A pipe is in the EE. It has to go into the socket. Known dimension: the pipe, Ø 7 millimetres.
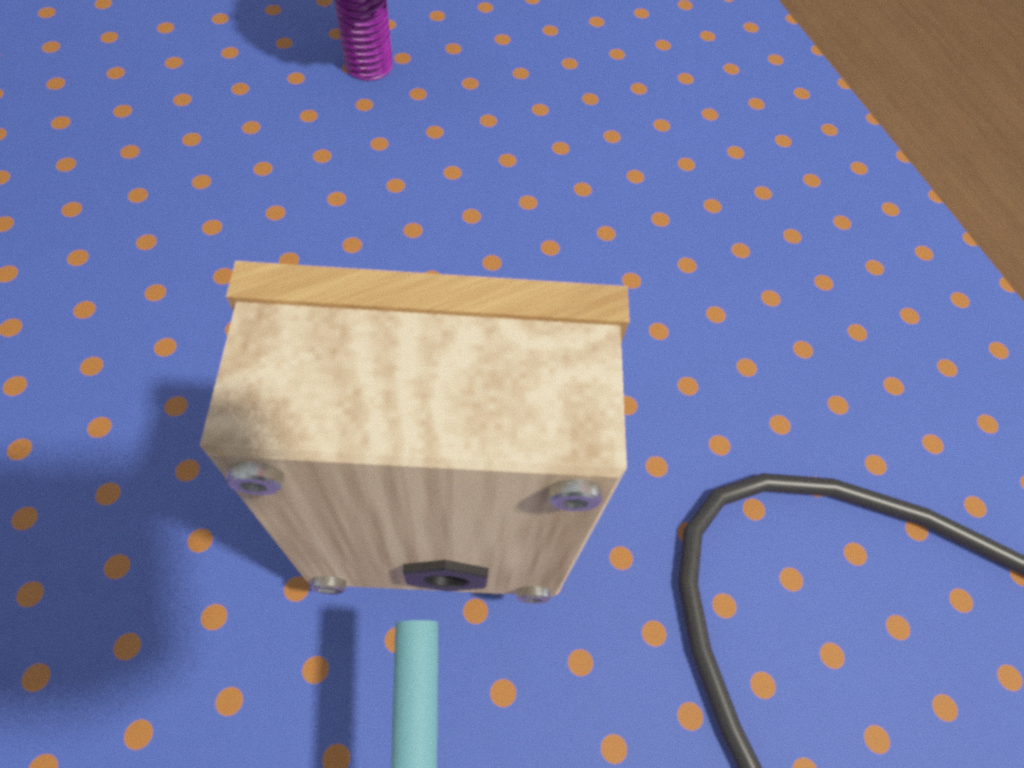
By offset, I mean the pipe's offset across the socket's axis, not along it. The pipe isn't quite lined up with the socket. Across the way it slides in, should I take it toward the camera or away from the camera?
away

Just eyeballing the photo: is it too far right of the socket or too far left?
It's too far left.

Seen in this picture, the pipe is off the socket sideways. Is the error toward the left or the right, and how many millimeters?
Toward the left, 4.4 mm

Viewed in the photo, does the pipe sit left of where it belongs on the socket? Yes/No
Yes

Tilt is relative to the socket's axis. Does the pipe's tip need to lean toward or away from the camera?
It needs to lean away from the camera.

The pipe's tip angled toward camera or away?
toward

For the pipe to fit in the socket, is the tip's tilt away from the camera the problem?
No

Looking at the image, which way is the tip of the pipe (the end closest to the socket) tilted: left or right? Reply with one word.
left

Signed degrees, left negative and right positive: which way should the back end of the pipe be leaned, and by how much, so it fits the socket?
-4°

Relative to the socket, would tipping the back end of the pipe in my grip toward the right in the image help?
No
